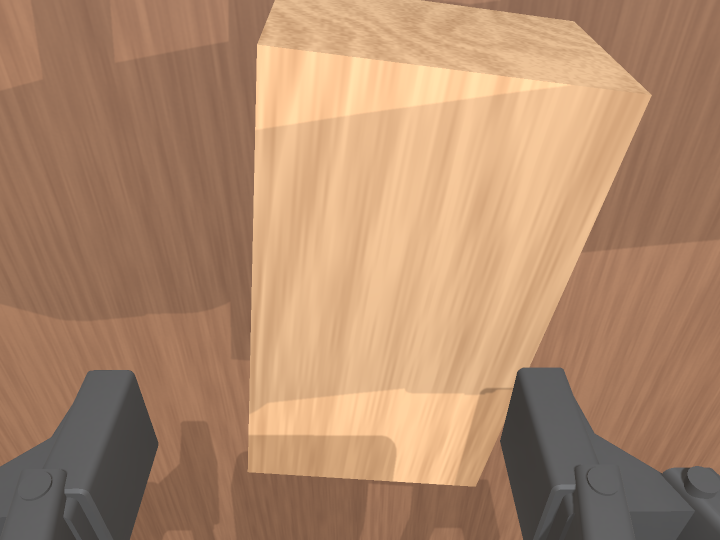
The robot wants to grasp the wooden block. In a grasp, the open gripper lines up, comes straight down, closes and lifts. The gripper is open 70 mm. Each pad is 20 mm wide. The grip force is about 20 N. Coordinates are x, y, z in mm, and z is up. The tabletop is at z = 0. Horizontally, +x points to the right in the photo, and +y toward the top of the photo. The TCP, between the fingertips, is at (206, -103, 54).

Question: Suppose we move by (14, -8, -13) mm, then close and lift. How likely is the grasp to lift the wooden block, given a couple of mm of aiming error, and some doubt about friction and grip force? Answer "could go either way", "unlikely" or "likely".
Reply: could go either way
